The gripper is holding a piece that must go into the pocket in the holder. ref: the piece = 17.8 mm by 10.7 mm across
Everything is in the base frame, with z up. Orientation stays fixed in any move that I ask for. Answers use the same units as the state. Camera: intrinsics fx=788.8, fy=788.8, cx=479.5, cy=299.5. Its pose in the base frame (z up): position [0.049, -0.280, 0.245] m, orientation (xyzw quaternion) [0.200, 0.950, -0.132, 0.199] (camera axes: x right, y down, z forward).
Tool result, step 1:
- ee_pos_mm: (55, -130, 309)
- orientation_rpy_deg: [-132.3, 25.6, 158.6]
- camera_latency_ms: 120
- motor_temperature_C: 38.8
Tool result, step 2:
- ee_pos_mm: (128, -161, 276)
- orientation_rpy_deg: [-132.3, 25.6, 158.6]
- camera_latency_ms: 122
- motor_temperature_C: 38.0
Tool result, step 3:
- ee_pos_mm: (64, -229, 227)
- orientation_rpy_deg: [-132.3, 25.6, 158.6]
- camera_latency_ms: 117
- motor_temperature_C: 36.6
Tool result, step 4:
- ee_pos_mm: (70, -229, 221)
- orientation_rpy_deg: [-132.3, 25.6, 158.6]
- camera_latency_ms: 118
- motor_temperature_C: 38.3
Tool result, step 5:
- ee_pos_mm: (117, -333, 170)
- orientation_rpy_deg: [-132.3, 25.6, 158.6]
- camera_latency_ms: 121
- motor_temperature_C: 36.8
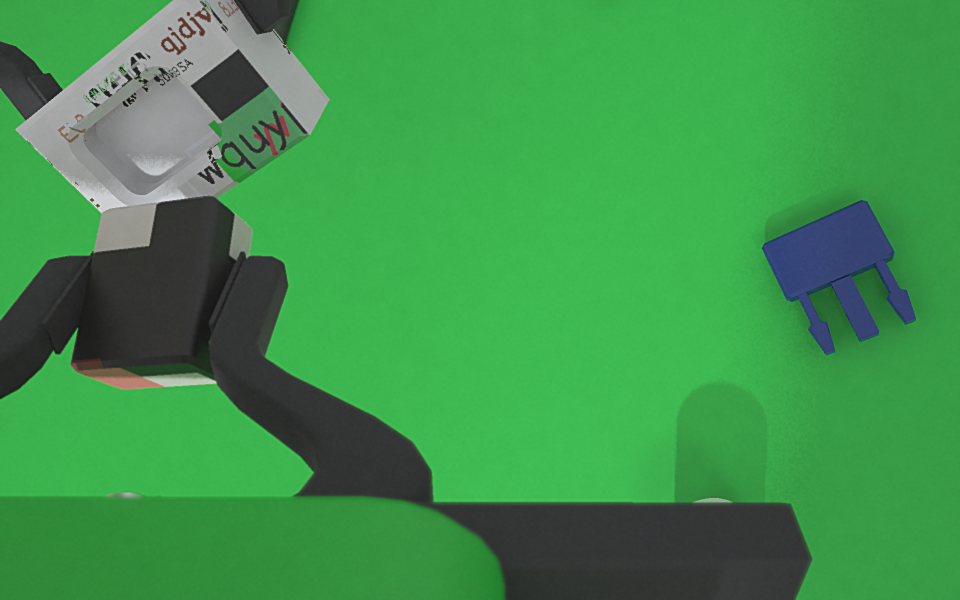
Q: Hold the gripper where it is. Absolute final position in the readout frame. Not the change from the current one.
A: (117, -333, 170)

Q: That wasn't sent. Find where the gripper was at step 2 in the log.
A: (128, -161, 276)

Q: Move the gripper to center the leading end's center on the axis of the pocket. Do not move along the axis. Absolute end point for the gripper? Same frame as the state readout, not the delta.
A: (121, -339, 177)
